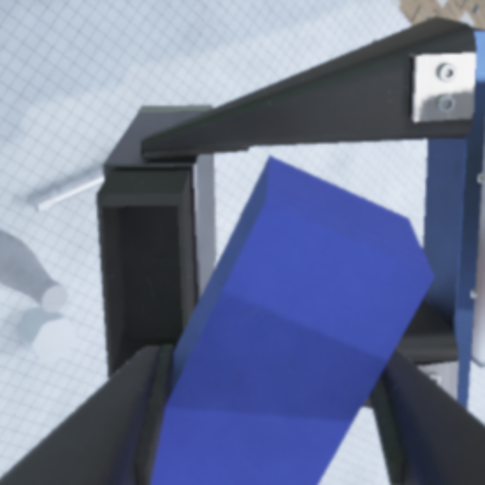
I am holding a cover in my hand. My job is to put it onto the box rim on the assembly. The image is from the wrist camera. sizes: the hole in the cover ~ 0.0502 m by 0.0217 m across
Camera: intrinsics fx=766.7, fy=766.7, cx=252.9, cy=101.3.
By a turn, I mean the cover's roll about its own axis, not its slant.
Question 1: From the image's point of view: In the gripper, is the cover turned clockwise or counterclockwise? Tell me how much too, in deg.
26° clockwise
